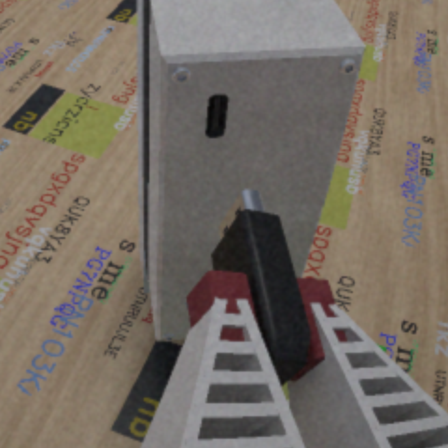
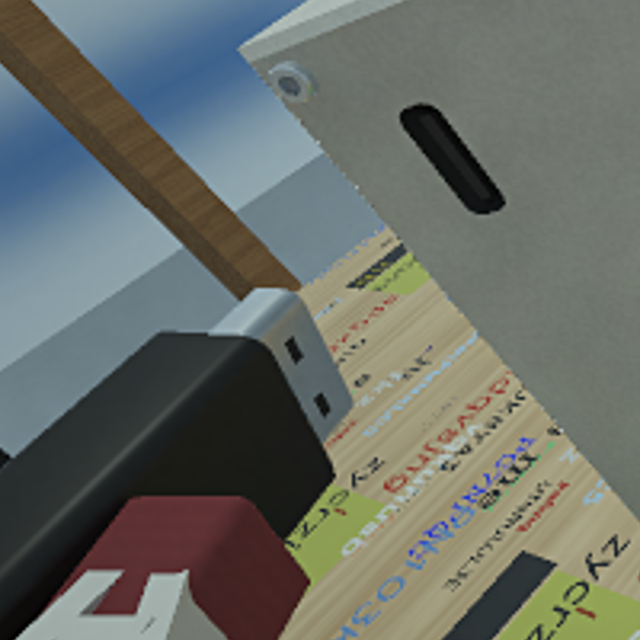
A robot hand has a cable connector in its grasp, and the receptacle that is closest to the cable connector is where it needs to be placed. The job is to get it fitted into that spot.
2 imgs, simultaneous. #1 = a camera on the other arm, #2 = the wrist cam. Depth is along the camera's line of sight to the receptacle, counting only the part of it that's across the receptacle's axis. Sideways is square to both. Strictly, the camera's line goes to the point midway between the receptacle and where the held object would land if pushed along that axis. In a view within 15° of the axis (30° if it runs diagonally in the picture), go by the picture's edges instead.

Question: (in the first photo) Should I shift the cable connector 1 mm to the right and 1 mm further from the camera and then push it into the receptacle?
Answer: No. That move goes the wrong way. Tilt the cable connector's back end 2° further from the camera, pivoting on its tip. Roll it 20° anticlockwise, as seen from its back end. Shift the cable connector 1 mm to the right and 1 mm nearer to the camera. Then push it straight in.
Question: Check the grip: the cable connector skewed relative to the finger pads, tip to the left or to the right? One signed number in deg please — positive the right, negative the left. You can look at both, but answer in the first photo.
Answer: 4
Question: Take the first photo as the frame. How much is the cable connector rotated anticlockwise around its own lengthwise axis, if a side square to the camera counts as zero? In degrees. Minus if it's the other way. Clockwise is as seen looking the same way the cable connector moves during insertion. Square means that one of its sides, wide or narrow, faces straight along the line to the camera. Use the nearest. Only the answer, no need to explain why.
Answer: -34
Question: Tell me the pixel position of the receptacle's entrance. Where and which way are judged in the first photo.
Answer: (216, 116)
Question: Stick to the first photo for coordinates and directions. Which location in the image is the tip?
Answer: (239, 211)
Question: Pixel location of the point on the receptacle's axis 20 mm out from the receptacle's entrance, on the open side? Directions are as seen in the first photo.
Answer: (229, 163)
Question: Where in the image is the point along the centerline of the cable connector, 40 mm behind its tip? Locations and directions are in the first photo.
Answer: (267, 347)
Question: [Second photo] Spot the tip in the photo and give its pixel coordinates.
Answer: (306, 351)
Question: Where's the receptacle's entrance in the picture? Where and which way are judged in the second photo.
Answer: (453, 161)
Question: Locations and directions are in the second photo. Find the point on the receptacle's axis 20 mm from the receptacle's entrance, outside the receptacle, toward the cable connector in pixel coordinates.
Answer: (377, 249)
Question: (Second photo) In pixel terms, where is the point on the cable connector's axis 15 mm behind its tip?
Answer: (205, 458)
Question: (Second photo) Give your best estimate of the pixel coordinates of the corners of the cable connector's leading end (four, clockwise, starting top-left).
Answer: (246, 285), (300, 288), (360, 410), (311, 407)
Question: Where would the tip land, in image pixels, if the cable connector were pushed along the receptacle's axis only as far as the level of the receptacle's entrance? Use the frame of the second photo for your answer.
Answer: (457, 171)
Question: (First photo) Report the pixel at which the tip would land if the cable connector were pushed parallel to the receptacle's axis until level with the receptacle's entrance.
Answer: (214, 120)
